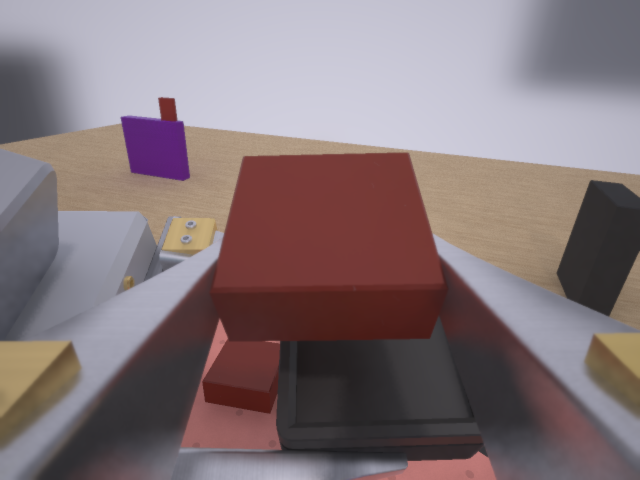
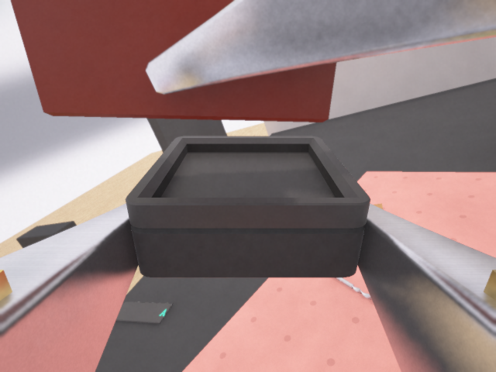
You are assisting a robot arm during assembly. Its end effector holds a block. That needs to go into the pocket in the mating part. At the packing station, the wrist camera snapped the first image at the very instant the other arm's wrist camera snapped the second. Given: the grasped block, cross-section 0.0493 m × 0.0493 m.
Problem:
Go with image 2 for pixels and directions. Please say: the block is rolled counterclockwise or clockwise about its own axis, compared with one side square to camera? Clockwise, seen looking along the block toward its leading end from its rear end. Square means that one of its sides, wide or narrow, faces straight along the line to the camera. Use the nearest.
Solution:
clockwise
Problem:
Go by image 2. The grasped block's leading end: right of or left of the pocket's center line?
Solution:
left
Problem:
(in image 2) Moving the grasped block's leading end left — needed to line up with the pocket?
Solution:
no
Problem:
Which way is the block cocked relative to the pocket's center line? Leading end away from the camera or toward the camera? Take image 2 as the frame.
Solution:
away
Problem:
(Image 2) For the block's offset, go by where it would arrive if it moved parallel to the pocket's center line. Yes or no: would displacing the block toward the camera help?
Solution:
No
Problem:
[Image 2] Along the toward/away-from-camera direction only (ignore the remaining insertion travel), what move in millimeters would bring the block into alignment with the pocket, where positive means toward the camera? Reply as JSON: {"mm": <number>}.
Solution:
{"mm": -15}
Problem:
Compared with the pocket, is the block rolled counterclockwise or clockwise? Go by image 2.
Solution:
clockwise
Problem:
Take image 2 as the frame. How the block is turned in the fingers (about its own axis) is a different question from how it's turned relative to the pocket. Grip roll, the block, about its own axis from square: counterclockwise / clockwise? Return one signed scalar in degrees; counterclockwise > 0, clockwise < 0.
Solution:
0
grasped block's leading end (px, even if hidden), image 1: [327, 265]
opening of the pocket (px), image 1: [376, 334]
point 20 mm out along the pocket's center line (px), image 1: [383, 297]
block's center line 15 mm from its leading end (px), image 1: [327, 228]
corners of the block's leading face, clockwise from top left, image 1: [256, 211], [397, 209], [425, 337], [233, 340]
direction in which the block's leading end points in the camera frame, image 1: [0.03, 0.69, 0.73]
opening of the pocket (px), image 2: [248, 160]
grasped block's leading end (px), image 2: [207, 96]
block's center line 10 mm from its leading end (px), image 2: [205, 52]
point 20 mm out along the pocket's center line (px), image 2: [248, 97]
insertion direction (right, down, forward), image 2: [0.00, 0.91, 0.42]
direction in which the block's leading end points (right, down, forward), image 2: [-0.02, 0.89, 0.45]
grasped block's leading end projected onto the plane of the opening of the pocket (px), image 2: [211, 178]
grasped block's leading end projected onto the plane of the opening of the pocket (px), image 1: [326, 308]
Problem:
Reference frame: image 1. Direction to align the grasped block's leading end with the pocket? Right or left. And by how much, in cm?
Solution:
right, 1.7 cm
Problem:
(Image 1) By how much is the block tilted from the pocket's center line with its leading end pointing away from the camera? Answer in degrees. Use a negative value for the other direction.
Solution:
+1
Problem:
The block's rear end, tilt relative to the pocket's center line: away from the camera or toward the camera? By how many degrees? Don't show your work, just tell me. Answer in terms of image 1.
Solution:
toward, 1 degree
